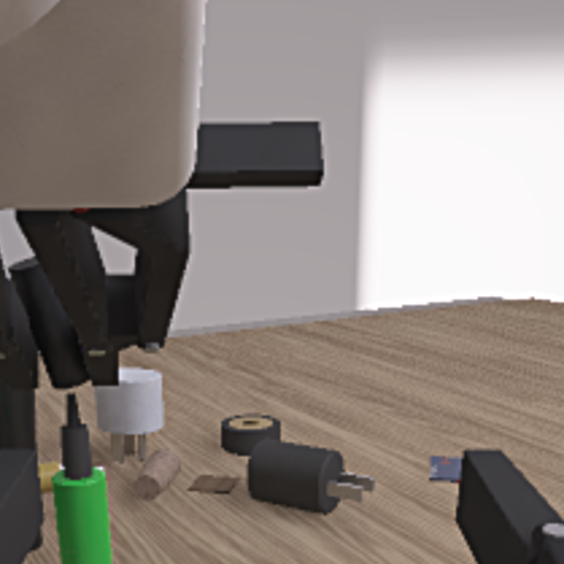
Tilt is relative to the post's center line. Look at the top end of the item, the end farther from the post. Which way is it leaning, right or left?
Left
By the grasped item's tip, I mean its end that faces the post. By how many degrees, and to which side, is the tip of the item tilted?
14° to the right
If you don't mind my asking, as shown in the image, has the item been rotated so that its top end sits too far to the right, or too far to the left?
Its top end sits 14° too far to the left.
